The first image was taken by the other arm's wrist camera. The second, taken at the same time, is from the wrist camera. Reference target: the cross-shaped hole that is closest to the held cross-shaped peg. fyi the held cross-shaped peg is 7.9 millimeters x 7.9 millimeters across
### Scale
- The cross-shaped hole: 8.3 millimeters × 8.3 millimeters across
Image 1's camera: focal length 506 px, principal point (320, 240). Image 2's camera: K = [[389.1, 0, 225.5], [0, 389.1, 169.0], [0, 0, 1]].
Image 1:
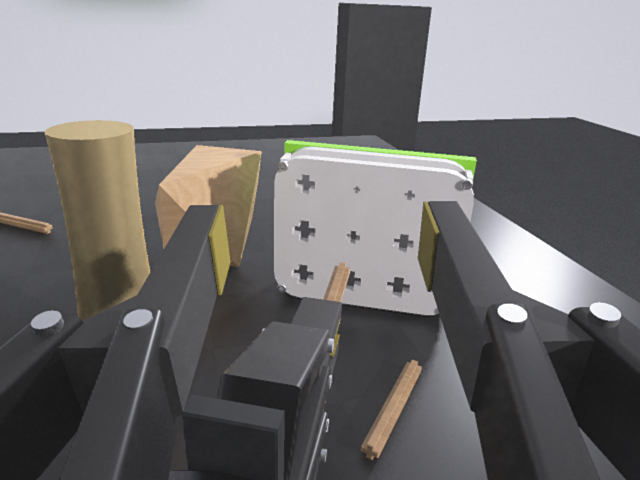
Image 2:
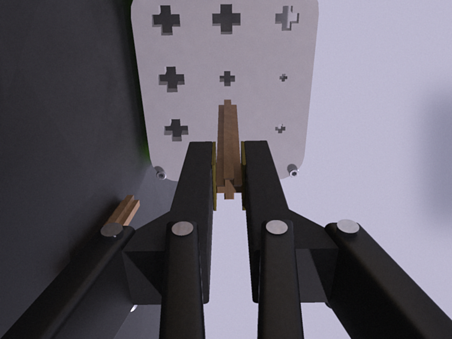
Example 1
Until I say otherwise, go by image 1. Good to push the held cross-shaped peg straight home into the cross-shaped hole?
Yes. It's lined up and straight, so guide it straight in.
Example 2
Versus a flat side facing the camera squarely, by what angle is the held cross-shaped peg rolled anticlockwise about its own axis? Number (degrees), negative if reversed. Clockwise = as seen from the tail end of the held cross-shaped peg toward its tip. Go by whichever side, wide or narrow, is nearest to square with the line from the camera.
+12
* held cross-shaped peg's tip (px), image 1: (342, 268)
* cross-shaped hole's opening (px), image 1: (352, 237)
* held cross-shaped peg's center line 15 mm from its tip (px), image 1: (338, 282)
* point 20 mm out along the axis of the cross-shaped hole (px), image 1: (348, 252)
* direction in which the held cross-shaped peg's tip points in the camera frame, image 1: [0.19, -0.42, 0.89]
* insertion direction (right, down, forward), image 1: [0.19, -0.42, 0.89]
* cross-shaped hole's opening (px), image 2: (227, 78)
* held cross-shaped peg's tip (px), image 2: (227, 107)
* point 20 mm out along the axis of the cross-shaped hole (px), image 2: (227, 92)
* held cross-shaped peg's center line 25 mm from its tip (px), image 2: (228, 132)
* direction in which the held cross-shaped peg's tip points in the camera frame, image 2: [0.00, -0.52, 0.85]
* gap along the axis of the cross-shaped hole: 39.9 mm
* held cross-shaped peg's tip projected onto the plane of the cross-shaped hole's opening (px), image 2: (227, 78)
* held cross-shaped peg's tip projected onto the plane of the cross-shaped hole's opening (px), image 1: (352, 237)
